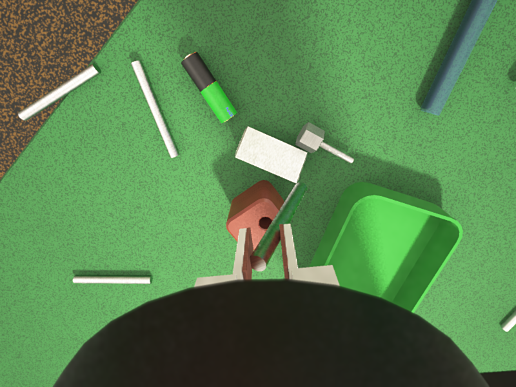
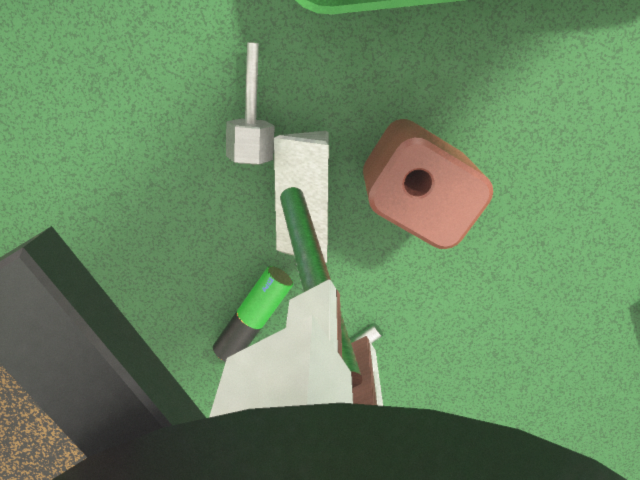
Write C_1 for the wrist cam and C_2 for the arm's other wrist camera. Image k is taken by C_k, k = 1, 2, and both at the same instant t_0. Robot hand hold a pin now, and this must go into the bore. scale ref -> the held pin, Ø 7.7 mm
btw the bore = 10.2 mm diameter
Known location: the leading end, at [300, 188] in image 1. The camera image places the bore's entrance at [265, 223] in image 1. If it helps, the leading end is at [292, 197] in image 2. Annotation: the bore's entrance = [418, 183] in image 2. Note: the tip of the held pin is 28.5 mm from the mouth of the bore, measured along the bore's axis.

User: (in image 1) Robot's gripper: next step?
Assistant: Swing the pin's back end 20° right and 2° towards the camera, pivoting on its leading end. Move the pin 26.0 mm left and 35.8 mm away from the camera. Then slide it straight in.

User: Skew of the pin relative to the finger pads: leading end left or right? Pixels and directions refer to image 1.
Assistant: Right
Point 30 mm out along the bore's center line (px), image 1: [265, 245]
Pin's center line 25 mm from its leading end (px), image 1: [289, 207]
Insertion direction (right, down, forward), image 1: [0.01, -0.37, 0.93]
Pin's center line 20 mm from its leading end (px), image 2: [302, 235]
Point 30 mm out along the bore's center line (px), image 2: [432, 210]
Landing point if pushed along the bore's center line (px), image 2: [297, 173]
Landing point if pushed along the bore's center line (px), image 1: [296, 173]
